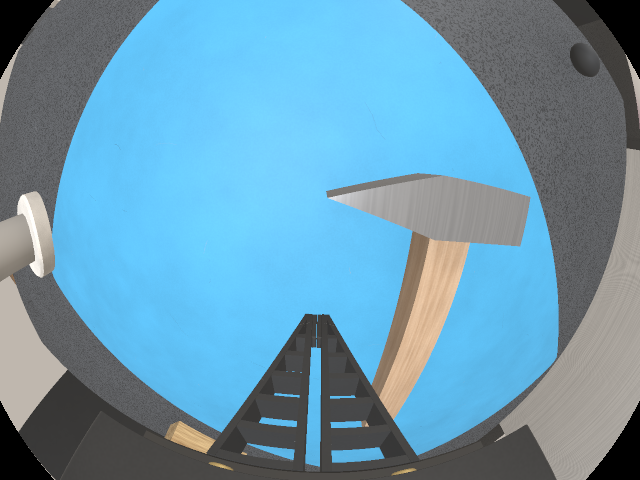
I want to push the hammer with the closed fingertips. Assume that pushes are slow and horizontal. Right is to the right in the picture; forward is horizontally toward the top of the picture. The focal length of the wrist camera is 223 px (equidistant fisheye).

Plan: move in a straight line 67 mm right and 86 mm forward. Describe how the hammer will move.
It slides, and turns clockwise by about 40° (seen from above).
